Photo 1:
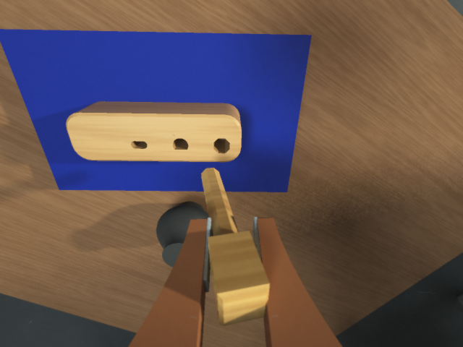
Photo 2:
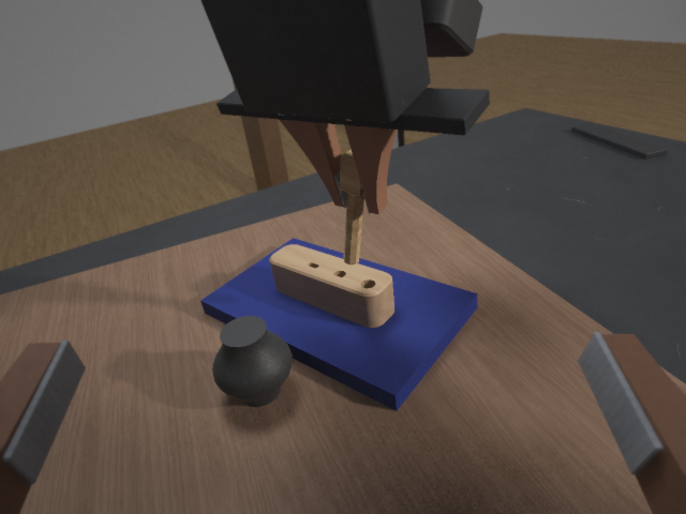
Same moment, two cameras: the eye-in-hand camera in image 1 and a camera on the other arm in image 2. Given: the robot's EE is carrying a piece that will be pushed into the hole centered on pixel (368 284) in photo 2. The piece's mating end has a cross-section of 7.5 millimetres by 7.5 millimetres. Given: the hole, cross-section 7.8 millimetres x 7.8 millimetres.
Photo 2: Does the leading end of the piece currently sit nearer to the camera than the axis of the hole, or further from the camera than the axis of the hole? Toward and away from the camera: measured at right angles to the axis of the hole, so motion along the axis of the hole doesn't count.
Nearer
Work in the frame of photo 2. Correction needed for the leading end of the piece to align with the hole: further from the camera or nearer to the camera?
Further
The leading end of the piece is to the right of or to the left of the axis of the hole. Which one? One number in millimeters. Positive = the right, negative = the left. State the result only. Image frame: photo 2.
-7
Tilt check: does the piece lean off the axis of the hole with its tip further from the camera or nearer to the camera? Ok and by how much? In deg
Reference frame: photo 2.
7 degrees further
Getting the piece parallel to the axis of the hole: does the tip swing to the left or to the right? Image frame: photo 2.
Right
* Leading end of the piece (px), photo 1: (210, 175)
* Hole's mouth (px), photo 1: (221, 146)
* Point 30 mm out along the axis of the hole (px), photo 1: (219, 177)
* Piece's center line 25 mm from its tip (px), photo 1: (219, 211)
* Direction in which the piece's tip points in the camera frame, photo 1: [-0.20, -0.48, 0.86]
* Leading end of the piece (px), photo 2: (351, 260)
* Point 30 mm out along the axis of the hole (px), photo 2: (363, 235)
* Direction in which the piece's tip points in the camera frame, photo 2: [-0.03, 0.79, 0.61]
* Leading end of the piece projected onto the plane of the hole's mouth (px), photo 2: (354, 287)
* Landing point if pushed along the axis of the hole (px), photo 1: (212, 157)
